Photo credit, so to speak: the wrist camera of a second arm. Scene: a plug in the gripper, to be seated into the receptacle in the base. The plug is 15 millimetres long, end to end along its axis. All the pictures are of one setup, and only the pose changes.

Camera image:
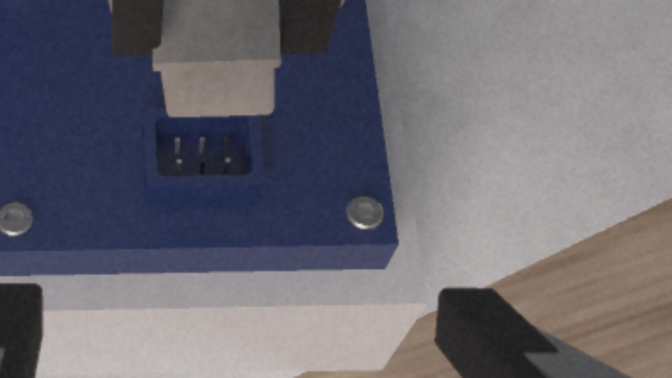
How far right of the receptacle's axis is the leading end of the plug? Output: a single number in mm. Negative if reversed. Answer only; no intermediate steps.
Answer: 1
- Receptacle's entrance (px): [203, 145]
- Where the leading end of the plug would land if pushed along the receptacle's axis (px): [206, 173]

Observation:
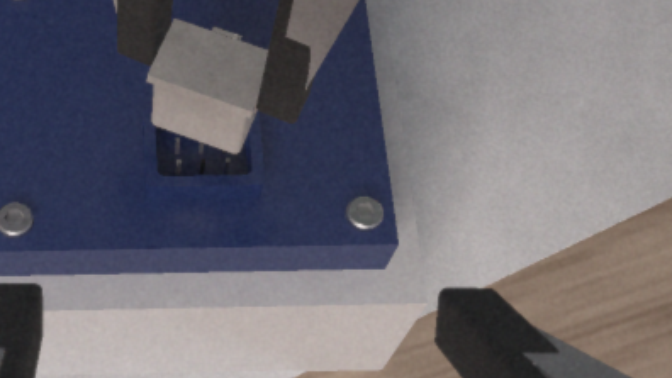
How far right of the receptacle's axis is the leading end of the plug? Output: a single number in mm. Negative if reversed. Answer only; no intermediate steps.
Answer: 0
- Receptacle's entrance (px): [203, 145]
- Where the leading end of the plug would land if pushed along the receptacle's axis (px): [202, 136]

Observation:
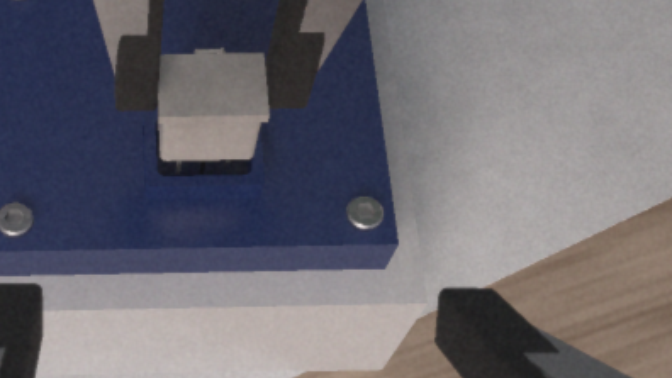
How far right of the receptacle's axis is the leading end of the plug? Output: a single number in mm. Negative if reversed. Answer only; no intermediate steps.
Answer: 0
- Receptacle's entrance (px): [203, 145]
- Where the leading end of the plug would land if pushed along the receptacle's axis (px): [203, 145]

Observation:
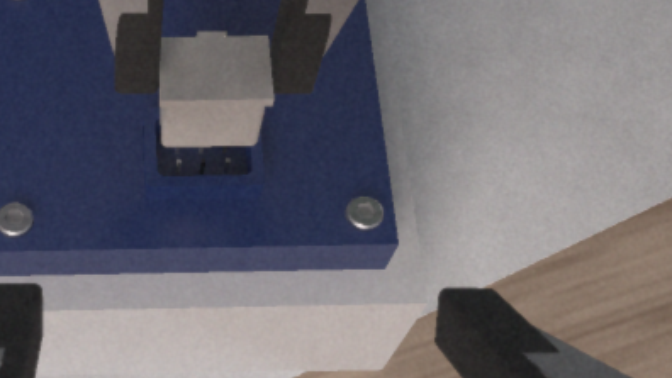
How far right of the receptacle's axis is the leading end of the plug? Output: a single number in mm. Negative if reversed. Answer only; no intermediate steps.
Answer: 0
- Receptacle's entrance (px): [203, 145]
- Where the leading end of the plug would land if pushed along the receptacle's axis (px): [203, 147]

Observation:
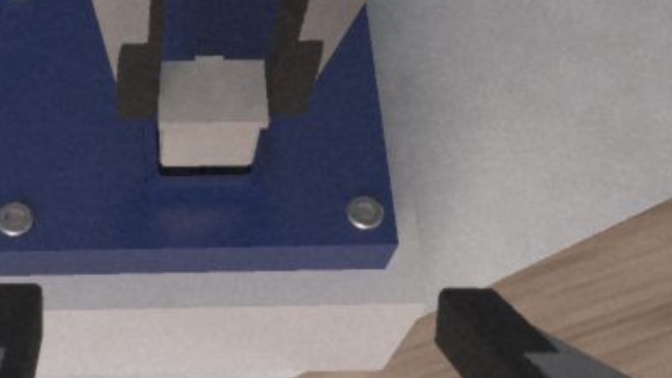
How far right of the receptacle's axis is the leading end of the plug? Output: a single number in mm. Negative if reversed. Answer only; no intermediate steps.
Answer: 0
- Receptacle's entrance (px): [203, 145]
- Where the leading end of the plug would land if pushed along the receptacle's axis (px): [204, 145]

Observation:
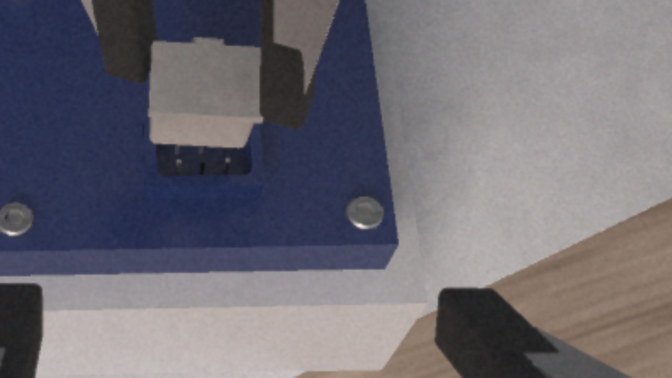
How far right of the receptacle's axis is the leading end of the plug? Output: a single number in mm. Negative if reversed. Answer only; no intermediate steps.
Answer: -2
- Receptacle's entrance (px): [203, 145]
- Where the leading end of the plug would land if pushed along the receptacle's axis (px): [194, 149]
